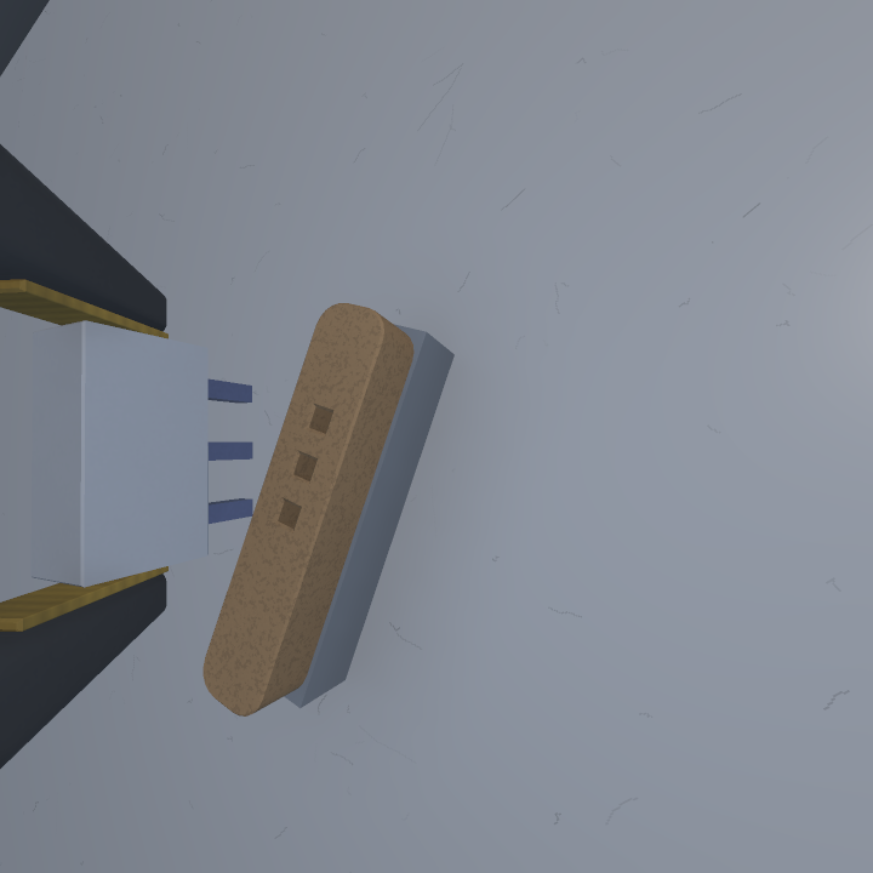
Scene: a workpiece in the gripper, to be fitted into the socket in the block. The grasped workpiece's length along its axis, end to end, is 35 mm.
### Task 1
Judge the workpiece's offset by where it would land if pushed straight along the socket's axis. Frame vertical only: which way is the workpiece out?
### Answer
Toward the top
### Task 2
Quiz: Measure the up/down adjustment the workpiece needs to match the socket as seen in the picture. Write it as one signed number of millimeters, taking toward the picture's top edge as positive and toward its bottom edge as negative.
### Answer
-2.3 mm
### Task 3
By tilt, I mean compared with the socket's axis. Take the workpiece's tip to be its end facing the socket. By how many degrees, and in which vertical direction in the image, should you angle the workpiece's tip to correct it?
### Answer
6° down
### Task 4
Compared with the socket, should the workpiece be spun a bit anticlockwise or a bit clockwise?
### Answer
clockwise
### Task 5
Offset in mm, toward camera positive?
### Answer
-3.4 mm
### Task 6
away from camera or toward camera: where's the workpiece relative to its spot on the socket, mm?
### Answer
away from camera, 3.4 mm
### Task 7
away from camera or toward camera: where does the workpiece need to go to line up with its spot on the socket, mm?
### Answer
toward camera, 3.4 mm
